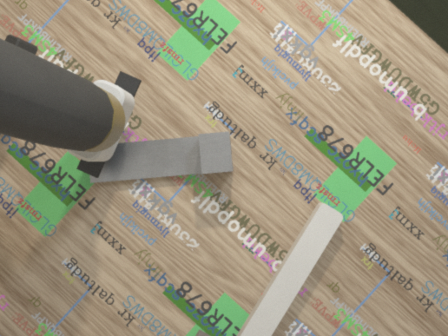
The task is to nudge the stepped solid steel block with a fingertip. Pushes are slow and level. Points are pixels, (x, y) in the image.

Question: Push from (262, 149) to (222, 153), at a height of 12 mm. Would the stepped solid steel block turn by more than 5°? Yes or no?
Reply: No
